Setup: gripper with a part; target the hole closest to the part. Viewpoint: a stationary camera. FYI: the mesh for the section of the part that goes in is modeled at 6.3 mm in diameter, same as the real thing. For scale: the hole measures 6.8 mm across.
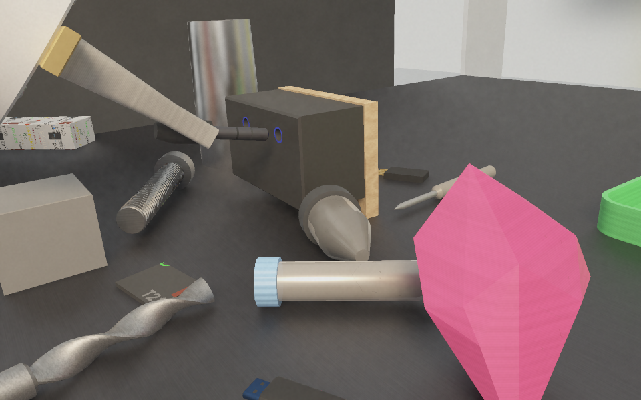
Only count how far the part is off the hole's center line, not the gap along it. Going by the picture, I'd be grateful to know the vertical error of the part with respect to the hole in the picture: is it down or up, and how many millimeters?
Up, 1 mm
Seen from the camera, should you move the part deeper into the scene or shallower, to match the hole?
Deeper
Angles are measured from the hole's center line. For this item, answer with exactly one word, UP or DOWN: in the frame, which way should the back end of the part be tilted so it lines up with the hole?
DOWN
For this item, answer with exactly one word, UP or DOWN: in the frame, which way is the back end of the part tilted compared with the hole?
UP
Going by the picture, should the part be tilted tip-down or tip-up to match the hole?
tip-up
